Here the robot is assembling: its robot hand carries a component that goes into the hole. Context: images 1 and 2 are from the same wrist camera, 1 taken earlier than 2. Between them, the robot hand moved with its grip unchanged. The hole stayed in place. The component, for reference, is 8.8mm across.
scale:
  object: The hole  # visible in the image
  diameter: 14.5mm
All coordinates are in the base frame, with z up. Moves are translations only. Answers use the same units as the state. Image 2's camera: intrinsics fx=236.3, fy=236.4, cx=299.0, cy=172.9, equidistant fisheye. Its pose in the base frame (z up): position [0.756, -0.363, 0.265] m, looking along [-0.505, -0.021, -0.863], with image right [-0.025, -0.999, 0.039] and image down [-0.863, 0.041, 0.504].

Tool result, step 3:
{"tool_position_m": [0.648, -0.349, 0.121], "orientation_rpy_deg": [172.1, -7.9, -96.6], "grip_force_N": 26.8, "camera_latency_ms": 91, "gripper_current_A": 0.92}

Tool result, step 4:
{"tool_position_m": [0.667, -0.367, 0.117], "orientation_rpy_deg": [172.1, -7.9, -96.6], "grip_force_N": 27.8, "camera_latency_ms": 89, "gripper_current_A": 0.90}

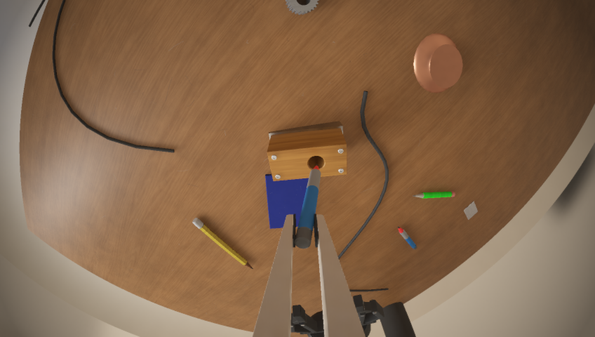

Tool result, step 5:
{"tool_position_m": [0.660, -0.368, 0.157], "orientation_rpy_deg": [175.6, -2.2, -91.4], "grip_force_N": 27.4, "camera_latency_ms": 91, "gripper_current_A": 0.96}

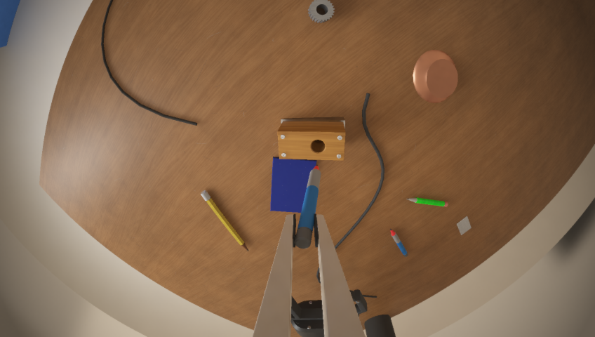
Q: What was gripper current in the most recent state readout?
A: 0.96 A
